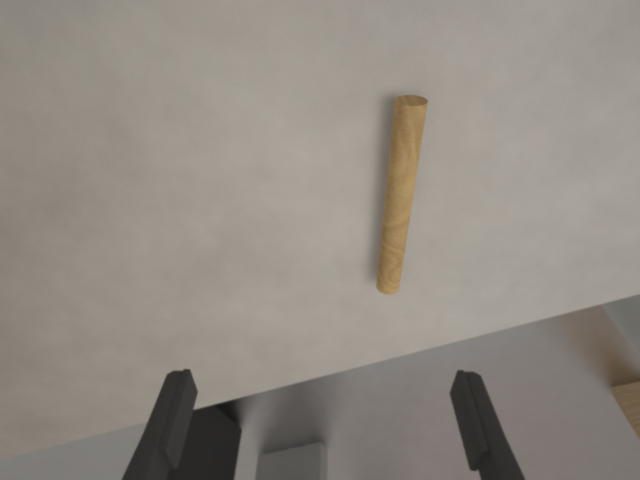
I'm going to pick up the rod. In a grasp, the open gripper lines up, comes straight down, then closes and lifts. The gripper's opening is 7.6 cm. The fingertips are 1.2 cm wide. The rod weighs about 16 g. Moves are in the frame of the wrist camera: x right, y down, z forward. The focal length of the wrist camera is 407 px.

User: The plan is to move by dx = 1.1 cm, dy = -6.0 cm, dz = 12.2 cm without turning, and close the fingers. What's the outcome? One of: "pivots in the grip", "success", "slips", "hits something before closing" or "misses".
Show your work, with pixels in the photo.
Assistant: Open fingertips: (275, 209) and (403, 209)
Their height above the table: 1.0 cm
Way in: a finger hits the rod at (404, 221).
Answer: hits something before closing

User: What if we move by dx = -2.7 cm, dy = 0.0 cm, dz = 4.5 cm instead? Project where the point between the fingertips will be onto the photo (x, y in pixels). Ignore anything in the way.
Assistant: (255, 342)

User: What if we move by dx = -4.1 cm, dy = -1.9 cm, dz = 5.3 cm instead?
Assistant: (226, 292)

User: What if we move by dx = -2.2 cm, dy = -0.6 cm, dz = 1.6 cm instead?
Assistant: (258, 346)
